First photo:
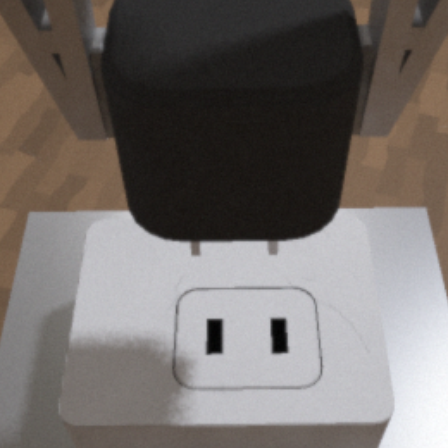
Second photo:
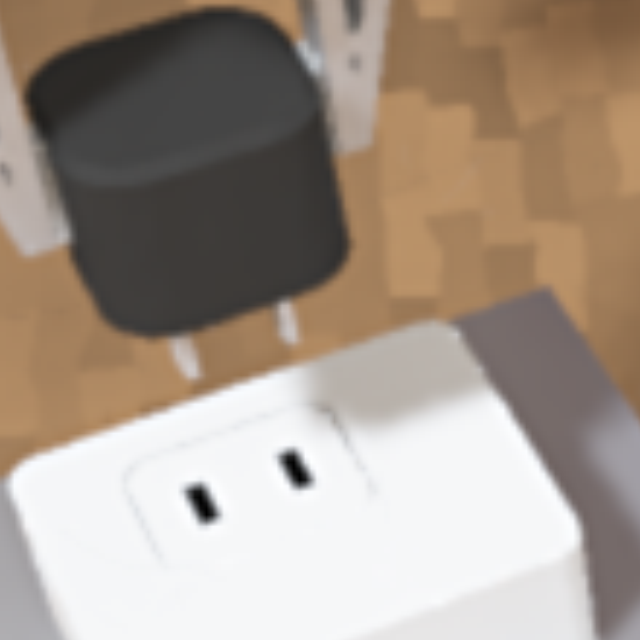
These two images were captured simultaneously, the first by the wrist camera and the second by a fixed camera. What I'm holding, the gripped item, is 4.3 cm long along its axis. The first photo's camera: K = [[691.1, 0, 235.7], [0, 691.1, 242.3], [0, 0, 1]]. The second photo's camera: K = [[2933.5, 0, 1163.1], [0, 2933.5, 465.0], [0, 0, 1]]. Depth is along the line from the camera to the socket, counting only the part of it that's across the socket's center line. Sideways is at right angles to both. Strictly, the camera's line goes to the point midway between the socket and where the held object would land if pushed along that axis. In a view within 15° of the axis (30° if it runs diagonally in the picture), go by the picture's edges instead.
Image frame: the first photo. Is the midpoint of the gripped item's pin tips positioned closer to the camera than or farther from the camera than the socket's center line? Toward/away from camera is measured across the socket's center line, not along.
farther
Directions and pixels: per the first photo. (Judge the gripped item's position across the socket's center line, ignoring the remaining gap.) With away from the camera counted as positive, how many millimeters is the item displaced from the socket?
2.5 mm
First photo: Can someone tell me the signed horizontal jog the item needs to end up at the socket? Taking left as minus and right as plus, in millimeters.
+2.3 mm
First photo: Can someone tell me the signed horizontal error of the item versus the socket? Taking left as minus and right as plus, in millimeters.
-2.3 mm
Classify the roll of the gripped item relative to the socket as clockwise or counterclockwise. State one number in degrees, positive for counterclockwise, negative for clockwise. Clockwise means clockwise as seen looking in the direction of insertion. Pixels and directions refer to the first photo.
0
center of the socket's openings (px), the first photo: (246, 335)
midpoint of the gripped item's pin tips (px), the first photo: (234, 241)
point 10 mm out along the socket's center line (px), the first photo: (247, 308)
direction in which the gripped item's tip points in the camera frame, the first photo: [0.01, 0.61, 0.79]
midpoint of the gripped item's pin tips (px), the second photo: (235, 346)
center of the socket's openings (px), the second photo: (249, 486)
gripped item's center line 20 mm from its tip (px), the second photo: (206, 229)
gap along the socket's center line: 27.2 mm
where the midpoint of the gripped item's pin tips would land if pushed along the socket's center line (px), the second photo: (272, 492)
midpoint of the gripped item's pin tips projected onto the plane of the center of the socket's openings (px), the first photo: (235, 325)
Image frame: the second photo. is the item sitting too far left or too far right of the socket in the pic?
too far right
